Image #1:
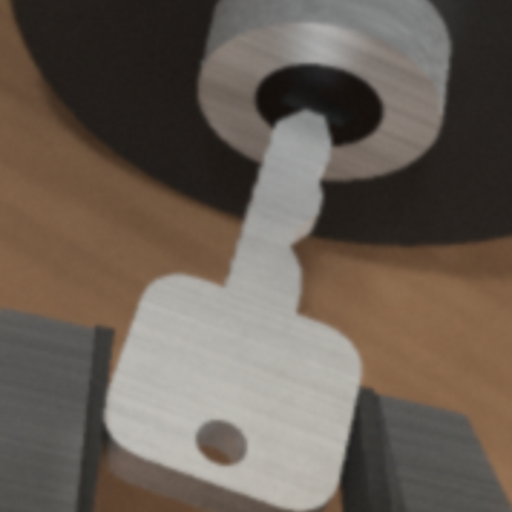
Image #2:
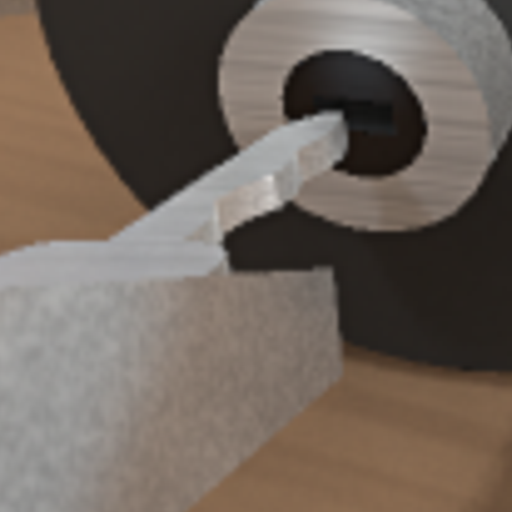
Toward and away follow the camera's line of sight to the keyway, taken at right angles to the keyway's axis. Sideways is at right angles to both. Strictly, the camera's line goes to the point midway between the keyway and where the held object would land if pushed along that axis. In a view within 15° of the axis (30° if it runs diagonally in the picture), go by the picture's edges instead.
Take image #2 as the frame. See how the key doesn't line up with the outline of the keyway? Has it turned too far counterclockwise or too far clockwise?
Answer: counterclockwise
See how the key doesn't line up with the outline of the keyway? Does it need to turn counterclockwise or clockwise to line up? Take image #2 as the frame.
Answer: clockwise
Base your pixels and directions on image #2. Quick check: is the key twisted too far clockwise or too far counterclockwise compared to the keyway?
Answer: counterclockwise
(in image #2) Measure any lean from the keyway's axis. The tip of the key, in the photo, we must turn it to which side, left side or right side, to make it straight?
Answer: left
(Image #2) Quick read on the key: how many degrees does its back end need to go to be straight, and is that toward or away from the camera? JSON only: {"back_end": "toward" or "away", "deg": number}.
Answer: {"back_end": "away", "deg": 3}
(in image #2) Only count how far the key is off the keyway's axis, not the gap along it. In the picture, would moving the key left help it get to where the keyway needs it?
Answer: No
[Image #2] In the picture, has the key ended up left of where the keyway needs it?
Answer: Yes
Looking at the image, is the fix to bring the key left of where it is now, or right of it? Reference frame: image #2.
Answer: The fix is to bring it right.
